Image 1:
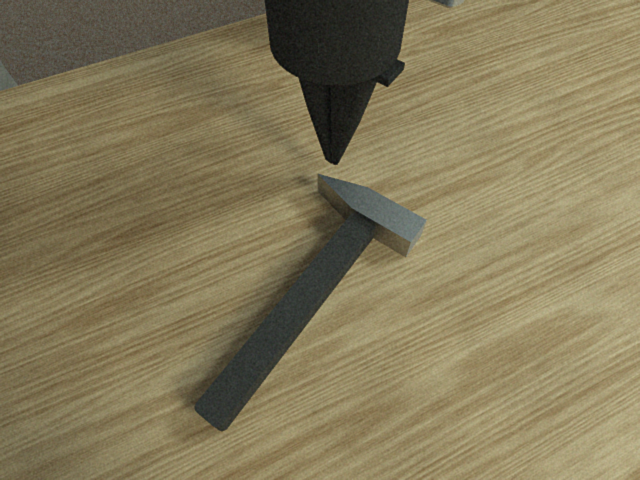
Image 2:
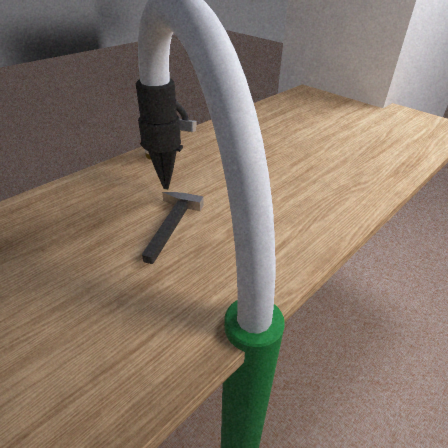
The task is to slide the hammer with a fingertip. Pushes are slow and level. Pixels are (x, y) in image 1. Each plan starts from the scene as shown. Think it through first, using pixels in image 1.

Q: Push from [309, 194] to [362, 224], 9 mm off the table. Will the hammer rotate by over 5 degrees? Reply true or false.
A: Center of mass: [366, 225]
The line of the push goes through the center of mass.
That leaves almost no lever to turn it.
Answer: false

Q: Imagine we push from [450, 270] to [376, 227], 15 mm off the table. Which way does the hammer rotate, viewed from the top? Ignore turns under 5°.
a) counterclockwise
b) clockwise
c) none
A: Center of mass: [366, 225]
The line of the push goes through the center of mass.
That leaves almost no lever to turn it.
Answer: c

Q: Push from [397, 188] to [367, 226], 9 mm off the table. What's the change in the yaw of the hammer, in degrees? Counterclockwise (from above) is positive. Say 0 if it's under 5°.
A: Center of mass: [366, 225]
Looking along the push, its line passes 1 mm left of the center of mass.
That leaves almost no lever to turn it.
Answer: 0

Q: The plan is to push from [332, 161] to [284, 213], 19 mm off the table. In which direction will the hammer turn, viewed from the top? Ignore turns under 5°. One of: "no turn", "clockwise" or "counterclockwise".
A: Center of mass: [366, 225]
Looking along the push, its line passes 54 mm right of the center of mass.
Pushing on the right turns it counterclockwise.
Answer: counterclockwise

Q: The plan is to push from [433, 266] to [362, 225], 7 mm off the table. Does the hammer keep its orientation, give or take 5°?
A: Center of mass: [366, 225]
Looking along the push, its line passes 1 mm right of the center of mass.
That leaves almost no lever to turn it.
Answer: Yes.
